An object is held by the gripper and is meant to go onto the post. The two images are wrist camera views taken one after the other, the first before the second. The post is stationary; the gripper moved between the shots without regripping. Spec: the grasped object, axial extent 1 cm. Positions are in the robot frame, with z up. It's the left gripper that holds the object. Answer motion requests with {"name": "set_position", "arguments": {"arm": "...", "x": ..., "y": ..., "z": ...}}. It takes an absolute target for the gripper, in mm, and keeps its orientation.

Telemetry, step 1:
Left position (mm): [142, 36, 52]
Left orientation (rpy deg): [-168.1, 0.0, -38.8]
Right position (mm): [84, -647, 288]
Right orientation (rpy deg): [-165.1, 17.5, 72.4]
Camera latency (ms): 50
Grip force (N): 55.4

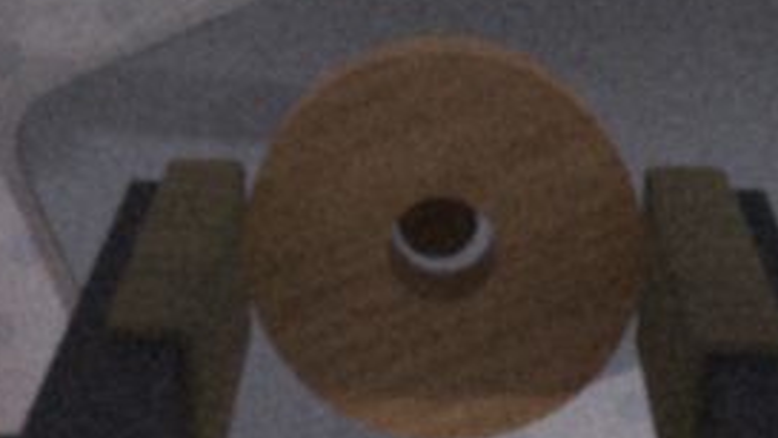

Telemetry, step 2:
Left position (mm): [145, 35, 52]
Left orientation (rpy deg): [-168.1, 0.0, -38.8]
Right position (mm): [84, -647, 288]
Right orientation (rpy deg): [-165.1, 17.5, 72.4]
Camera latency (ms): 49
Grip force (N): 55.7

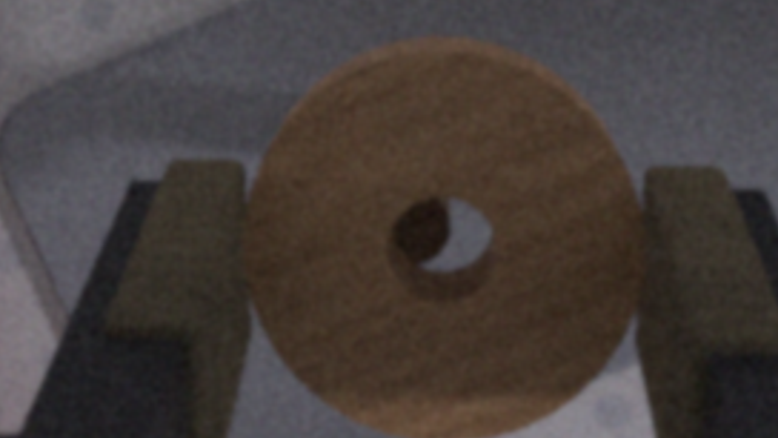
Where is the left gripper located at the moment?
[145, 35, 52]
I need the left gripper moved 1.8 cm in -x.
{"name": "set_position", "arguments": {"arm": "left", "x": 127, "y": 35, "z": 52}}
